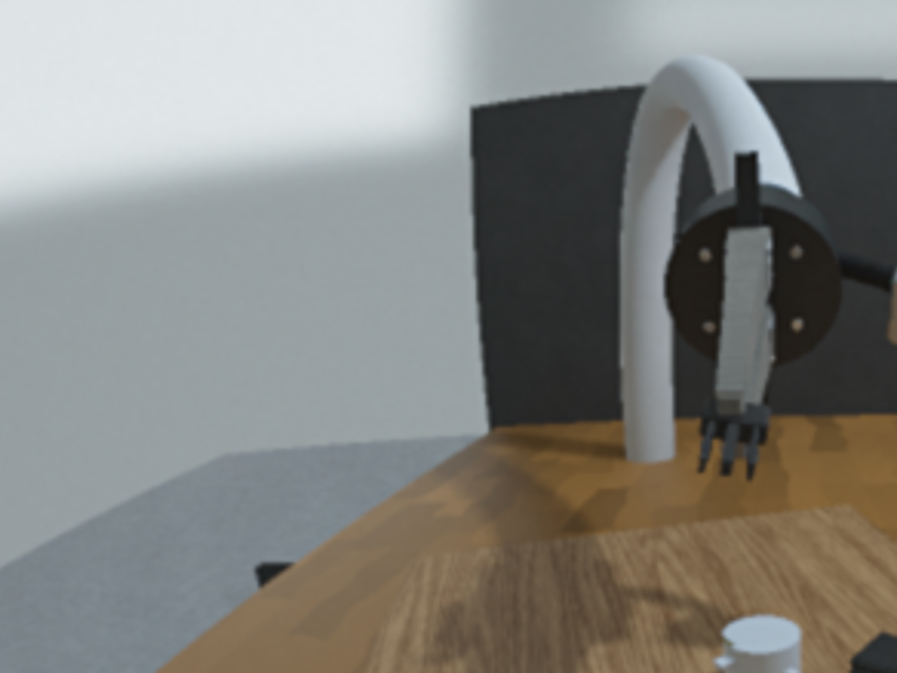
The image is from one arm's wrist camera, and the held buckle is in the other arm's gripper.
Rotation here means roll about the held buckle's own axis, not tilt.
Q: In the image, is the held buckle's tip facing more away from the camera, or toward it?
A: toward
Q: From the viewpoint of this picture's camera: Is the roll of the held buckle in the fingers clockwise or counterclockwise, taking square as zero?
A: clockwise
